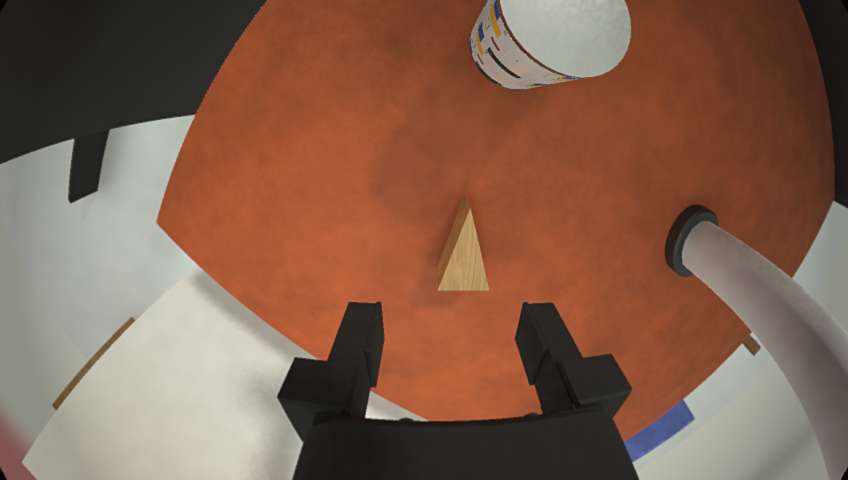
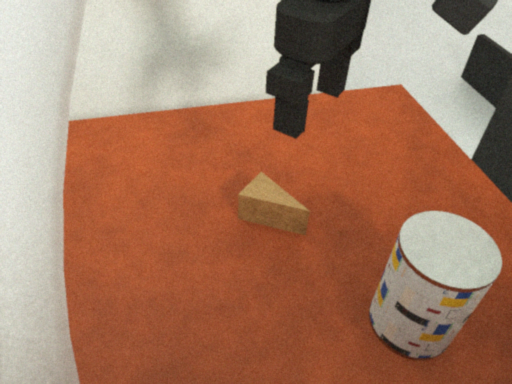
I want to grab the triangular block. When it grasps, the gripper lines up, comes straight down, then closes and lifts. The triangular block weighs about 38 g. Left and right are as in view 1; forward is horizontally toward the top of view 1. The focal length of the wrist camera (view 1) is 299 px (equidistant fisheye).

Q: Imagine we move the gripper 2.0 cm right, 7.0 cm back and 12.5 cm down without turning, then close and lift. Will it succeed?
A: No

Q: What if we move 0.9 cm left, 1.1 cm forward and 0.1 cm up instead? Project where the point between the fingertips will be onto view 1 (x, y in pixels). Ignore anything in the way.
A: [433, 304]

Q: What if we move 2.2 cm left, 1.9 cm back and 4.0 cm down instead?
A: [411, 305]

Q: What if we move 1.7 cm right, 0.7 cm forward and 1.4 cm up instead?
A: [494, 330]

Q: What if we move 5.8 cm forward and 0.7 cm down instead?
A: [457, 197]
